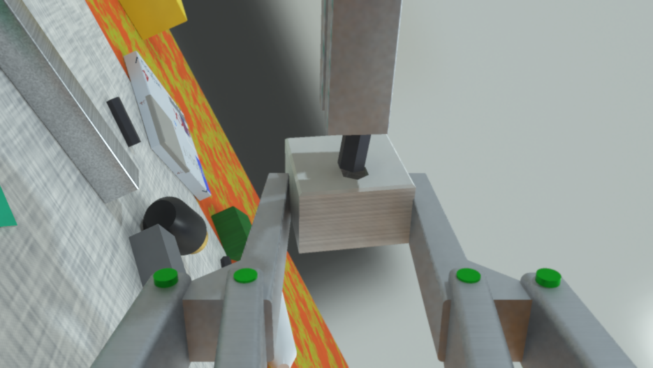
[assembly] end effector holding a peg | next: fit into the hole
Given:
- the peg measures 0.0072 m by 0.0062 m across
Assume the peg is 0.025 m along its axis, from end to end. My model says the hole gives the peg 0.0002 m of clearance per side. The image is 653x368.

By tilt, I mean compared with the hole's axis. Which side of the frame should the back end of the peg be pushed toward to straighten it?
Left

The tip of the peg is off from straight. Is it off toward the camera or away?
toward

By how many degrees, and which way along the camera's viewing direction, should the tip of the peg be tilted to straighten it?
8° away from the camera

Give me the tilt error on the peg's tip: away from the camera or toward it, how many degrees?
Toward the camera, 8°

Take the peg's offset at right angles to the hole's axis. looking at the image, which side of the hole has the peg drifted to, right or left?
left

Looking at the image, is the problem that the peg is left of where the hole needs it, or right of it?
It's left of it.

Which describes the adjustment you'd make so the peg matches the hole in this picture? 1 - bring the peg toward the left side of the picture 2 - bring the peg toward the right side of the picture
2
